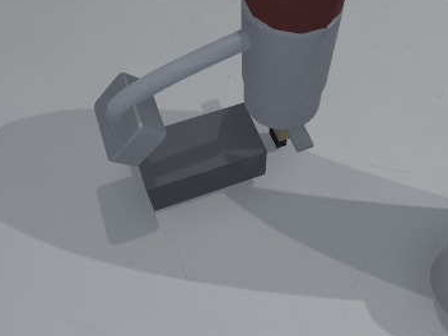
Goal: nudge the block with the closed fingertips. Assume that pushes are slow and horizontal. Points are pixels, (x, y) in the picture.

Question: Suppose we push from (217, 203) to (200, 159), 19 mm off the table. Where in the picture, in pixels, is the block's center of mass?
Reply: (199, 156)

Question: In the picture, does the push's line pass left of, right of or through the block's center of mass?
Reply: Through it

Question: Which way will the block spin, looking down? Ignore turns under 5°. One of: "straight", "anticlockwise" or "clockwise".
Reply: straight
